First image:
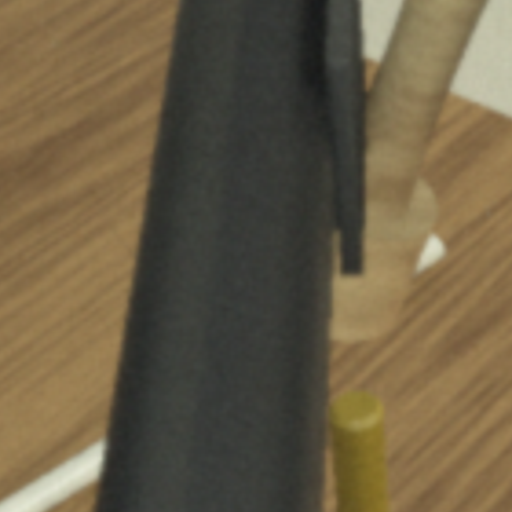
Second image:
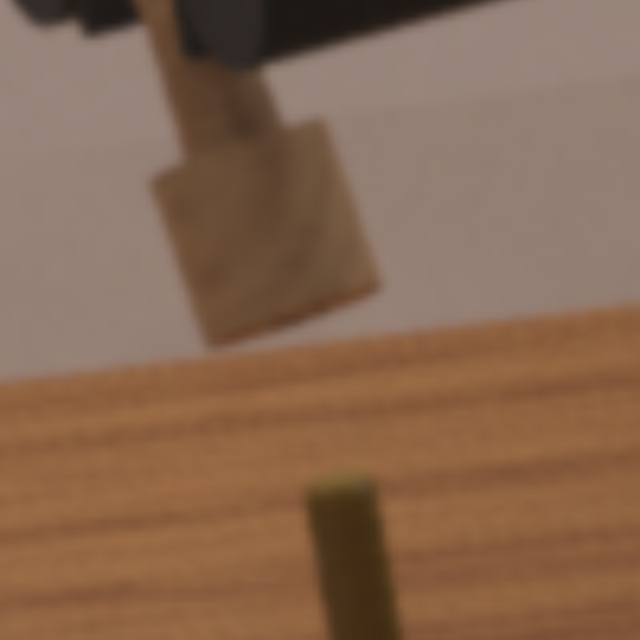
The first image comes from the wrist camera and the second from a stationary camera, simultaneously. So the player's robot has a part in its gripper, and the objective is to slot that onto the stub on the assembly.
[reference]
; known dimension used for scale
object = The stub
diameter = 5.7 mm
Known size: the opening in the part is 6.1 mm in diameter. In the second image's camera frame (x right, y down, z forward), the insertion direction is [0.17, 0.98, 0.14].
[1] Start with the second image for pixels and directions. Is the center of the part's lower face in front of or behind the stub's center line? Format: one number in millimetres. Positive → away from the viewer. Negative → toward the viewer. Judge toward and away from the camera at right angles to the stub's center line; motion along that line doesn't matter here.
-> -3
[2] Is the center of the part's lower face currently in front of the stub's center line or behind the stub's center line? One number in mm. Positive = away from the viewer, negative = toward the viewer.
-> -3
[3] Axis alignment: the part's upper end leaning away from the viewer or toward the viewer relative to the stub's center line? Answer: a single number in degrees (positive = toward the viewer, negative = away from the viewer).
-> -18
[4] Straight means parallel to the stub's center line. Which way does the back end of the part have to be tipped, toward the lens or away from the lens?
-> Toward the lens
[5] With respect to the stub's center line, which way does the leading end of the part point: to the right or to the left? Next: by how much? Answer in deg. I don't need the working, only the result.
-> right, 9 deg
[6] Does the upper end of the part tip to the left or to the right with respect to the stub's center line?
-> left
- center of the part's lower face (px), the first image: (329,293)
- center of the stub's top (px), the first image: (355,405)
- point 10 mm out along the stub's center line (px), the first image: (350,332)
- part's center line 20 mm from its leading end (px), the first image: (389,139)
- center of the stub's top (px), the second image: (337,479)
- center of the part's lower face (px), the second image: (295,319)
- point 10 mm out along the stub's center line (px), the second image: (315,352)
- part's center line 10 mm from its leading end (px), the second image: (251,193)
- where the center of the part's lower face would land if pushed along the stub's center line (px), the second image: (325,491)
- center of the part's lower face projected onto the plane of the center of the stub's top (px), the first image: (336,391)
